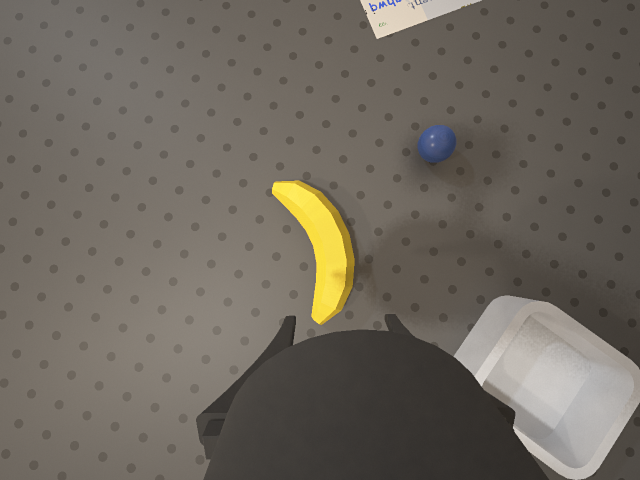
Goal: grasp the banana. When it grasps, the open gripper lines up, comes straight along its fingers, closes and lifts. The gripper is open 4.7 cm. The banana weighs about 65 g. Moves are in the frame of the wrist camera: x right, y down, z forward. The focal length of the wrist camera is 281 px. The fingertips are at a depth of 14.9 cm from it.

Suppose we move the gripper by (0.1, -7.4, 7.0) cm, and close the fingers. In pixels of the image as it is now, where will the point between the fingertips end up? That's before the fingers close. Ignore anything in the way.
(335, 198)

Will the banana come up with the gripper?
No.

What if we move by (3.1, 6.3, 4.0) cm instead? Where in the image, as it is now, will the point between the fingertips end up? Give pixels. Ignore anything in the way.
(381, 395)

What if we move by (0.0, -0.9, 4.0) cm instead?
(336, 287)

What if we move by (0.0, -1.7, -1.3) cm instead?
(342, 289)

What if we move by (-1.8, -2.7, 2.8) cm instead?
(308, 263)
